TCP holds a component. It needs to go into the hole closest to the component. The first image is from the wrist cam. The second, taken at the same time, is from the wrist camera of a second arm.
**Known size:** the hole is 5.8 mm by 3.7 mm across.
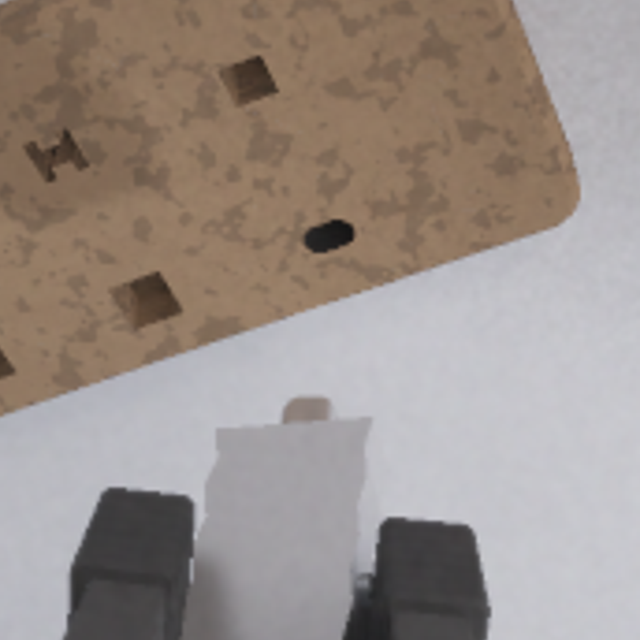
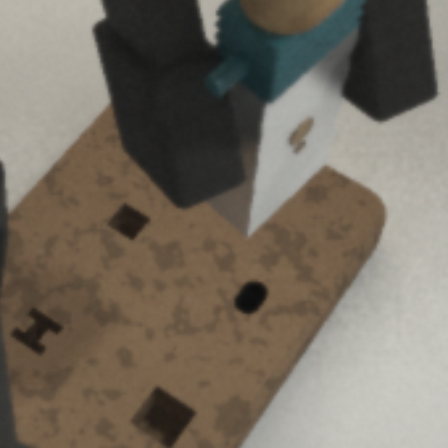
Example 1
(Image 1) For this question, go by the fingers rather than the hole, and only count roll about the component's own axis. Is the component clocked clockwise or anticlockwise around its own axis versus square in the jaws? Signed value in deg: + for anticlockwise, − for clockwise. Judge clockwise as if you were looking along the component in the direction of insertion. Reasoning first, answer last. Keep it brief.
Across its leading end, its midline runs from [288, 407] to [332, 403]
Square in the fingers, that would run from [287, 402] to [332, 408]
So it's rolled about 18° anticlockwise
So: 18
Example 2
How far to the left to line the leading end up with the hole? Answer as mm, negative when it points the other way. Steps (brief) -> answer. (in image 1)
Leading end at [310, 405], hole at [329, 236]
Gap along the axis ≈ 26.8 mm
Pushed straight in, it lands at [310, 239]
Its miss has a component of 18.6 px to the left
Scale that way ≈ 9.24 px/mm
Offset = 18.6 / 9.24 = 2.0 mm
So: -2.0
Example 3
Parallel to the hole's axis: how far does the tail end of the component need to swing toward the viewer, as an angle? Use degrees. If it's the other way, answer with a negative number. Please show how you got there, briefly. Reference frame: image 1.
If it were straight, the component would be seen about 42° from end-on
It's seen about 47° from end-on
Its tail end leans 47 - 42 = 5° away from the viewer, so its leading end points toward the viewer
So: 5
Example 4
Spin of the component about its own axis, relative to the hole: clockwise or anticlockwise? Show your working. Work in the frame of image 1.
Across its leading end, its midline runs from [288, 407] to [332, 403]
Matched to the hole, that would run from [289, 410] to [331, 401]
So it's rolled about 10° clockwise
So: Clockwise
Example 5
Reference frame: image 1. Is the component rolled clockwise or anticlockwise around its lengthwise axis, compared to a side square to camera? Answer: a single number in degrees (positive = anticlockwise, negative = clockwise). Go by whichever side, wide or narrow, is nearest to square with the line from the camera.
19
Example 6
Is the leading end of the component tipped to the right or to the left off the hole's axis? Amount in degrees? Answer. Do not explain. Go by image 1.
Right, 7°
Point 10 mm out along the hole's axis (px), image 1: [329, 293]
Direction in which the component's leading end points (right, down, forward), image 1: [0.04, -0.71, 0.70]
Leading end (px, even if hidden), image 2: [262, 199]
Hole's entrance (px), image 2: [251, 297]
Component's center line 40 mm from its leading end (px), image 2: [289, 20]
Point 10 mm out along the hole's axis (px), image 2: [259, 260]
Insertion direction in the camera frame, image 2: [0.00, 0.66, 0.75]
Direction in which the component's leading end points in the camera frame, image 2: [0.05, 0.55, 0.83]
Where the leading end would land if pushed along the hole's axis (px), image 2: [241, 305]
